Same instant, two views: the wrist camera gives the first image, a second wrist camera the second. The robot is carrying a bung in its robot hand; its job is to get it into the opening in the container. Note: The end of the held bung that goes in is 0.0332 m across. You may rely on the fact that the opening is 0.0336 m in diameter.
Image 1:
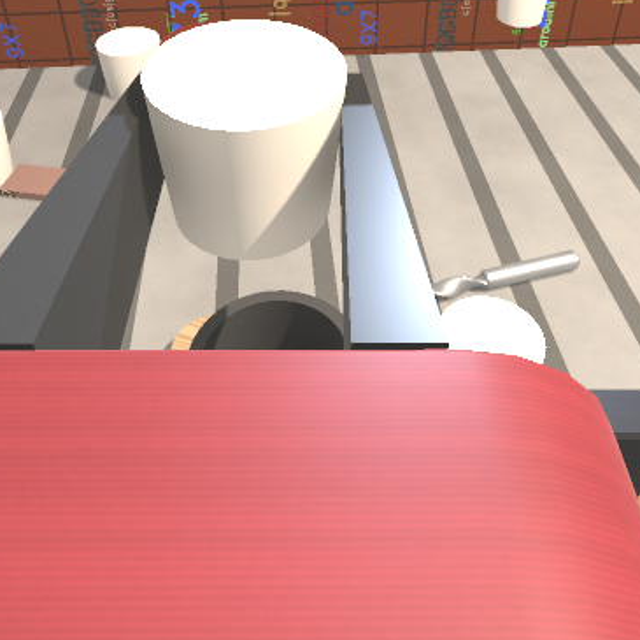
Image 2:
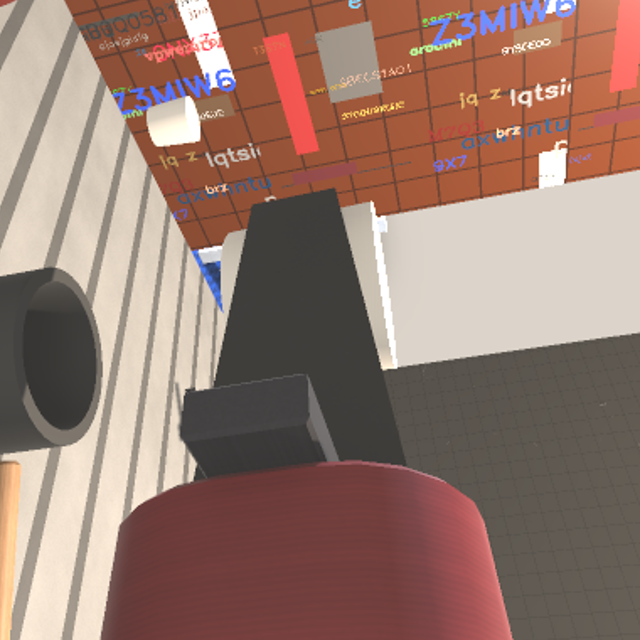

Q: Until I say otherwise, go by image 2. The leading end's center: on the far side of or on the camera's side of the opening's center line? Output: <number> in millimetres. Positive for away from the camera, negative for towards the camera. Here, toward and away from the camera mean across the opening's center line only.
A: 0.5
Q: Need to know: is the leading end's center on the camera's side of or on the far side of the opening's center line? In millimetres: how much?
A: Far side, 0.5 mm
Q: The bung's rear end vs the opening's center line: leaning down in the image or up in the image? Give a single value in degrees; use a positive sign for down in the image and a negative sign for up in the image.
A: 2
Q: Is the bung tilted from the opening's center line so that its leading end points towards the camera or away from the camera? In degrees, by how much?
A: Away, 1°
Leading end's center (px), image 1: (252, 202)
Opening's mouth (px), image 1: (275, 357)
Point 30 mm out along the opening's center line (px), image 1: (269, 263)
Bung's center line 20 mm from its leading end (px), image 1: (248, 121)
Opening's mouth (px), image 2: (63, 353)
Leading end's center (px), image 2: (241, 301)
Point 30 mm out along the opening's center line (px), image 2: (187, 334)
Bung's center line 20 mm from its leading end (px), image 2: (331, 290)
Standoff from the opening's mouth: 42.9 mm
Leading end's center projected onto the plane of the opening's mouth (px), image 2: (61, 331)
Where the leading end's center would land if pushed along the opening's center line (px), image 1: (262, 342)
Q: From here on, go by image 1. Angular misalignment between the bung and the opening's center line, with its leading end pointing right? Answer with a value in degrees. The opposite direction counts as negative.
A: -1
